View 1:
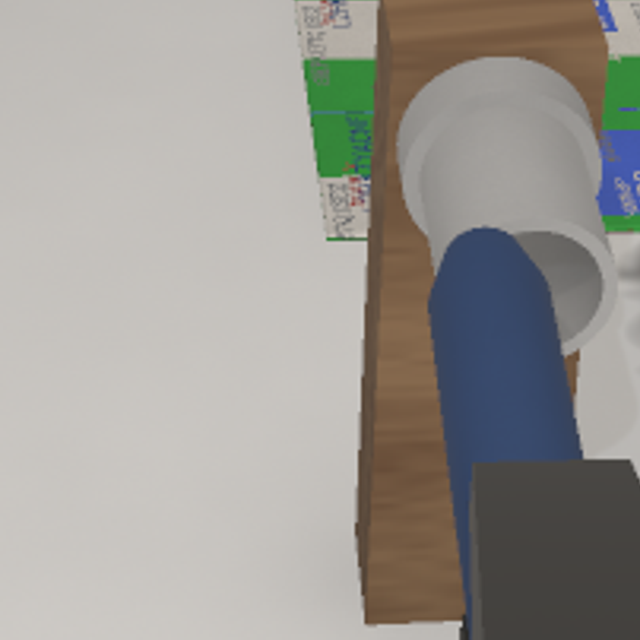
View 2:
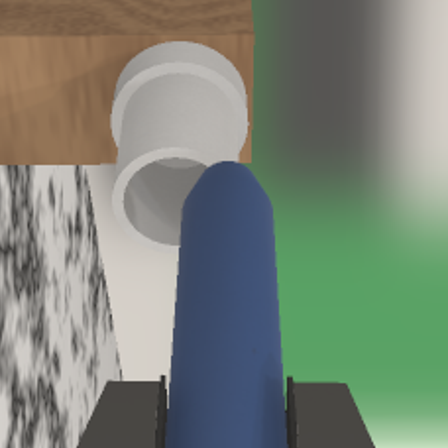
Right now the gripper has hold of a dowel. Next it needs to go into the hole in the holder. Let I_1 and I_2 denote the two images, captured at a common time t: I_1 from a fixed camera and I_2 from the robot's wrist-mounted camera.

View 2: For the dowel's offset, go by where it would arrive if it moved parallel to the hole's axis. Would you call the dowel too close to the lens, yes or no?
Yes
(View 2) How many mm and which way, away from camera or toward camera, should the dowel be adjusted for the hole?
6.4 mm away from the camera.
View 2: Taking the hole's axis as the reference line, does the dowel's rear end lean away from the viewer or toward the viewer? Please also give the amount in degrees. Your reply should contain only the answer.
toward, 1°
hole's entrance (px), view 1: (529, 293)
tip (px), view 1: (482, 260)
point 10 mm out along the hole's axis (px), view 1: (542, 346)
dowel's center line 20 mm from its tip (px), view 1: (501, 375)
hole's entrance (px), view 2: (176, 202)
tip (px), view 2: (227, 185)
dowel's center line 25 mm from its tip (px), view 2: (227, 290)
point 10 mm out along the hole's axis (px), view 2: (174, 241)
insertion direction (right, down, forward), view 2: [0.00, -0.61, 0.79]
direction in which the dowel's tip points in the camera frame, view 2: [0.02, -0.59, 0.80]
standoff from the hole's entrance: 4.9 mm
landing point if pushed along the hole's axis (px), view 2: (227, 168)
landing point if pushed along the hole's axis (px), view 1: (477, 234)
